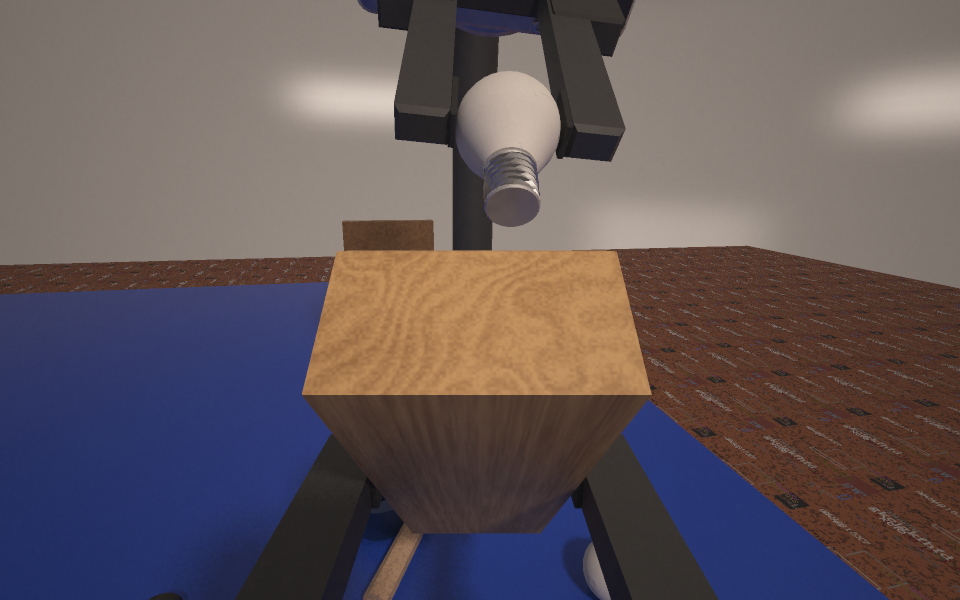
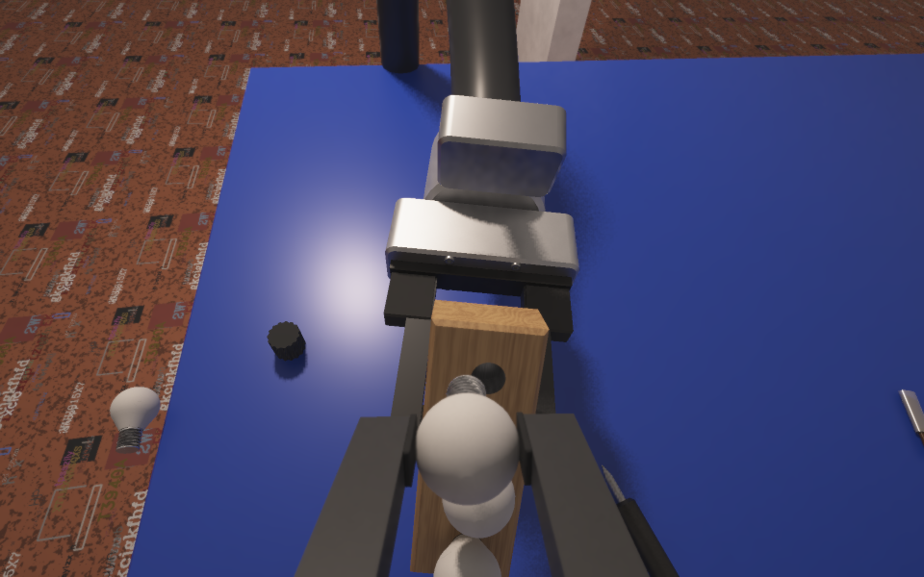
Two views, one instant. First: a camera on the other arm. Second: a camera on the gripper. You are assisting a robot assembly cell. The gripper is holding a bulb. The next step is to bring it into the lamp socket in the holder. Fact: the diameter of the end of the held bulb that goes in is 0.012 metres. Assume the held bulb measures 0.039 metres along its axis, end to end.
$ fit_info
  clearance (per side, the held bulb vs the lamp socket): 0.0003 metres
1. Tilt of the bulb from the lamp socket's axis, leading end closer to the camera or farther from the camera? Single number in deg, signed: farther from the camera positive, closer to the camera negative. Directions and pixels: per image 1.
0
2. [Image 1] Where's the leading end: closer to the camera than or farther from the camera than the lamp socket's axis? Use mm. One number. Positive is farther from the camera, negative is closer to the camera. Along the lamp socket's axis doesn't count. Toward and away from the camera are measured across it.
-5.8
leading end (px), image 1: (512, 208)
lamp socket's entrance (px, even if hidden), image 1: (468, 315)
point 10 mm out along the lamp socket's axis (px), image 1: (469, 273)
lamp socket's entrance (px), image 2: (488, 378)
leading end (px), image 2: (466, 391)
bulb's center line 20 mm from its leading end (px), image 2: (466, 430)
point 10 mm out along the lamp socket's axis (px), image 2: (489, 392)
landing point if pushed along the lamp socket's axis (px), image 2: (465, 360)
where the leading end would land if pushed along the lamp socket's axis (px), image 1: (518, 296)
